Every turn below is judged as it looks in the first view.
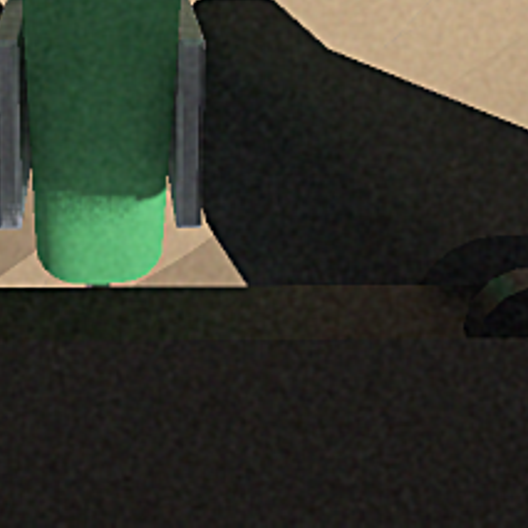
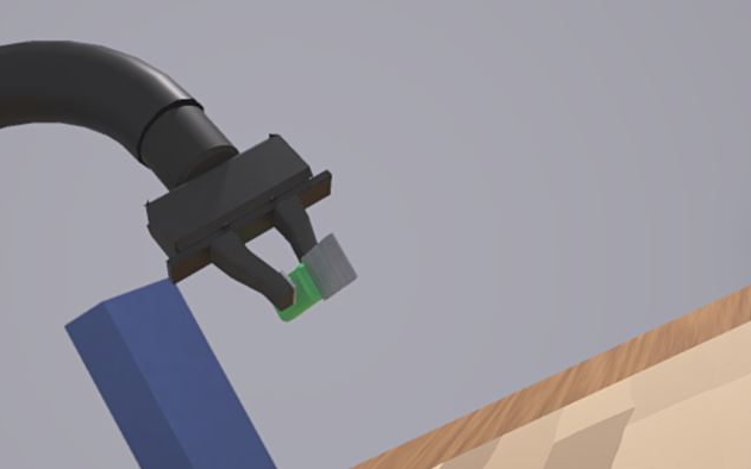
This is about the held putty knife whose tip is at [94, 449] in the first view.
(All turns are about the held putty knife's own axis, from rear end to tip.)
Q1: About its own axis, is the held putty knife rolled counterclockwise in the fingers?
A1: yes
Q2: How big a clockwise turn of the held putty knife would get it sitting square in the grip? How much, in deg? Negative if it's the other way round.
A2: 2.7
